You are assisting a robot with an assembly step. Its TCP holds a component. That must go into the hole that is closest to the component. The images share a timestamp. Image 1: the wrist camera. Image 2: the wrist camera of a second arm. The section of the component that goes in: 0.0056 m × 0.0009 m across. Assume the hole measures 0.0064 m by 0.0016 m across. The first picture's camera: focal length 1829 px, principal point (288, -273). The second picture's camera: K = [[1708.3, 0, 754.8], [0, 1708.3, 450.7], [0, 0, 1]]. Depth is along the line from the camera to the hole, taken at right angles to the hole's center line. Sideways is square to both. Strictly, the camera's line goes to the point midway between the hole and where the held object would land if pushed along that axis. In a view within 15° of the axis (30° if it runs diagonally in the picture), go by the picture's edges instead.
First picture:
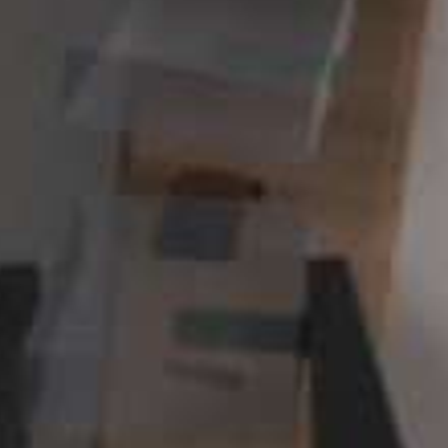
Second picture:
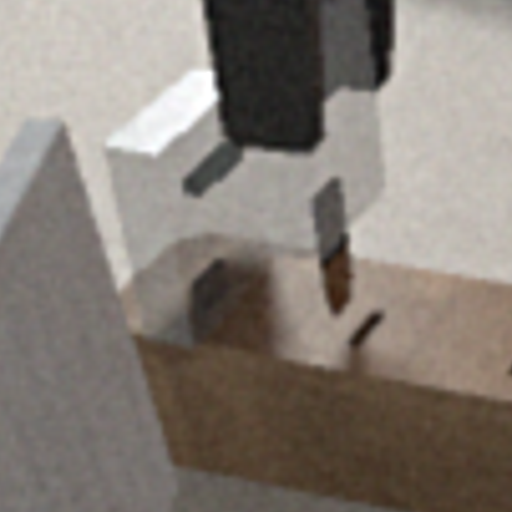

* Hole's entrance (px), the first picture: (222, 184)
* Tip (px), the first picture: (213, 173)
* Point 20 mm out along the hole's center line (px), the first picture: (162, 335)
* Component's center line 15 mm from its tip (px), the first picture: (187, 276)
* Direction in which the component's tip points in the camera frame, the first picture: [0.07, -0.21, 0.98]
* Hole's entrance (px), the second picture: (366, 328)
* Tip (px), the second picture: (342, 308)
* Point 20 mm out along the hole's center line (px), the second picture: (342, 138)
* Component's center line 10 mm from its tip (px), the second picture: (329, 211)
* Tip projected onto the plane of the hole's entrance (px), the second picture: (344, 327)
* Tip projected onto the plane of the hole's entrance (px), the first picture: (219, 159)

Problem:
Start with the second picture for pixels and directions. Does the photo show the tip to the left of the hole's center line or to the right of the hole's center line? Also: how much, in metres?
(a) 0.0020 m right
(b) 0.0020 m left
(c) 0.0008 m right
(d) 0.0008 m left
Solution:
b

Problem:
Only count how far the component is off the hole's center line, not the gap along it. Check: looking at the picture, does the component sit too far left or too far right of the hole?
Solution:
Too far left

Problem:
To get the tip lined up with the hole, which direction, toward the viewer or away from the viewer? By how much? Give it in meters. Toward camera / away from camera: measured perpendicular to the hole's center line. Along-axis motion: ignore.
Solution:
0.0005 m toward

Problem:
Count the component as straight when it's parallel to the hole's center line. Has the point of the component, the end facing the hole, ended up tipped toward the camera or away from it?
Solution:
Toward the camera

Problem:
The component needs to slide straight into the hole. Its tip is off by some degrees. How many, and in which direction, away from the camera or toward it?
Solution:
5 degrees, toward the camera.

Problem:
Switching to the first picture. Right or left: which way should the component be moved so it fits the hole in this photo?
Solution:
right
